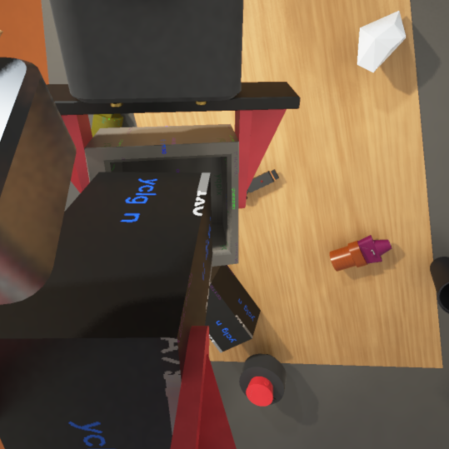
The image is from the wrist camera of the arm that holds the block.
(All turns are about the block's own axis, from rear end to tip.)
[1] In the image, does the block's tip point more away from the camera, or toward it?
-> away
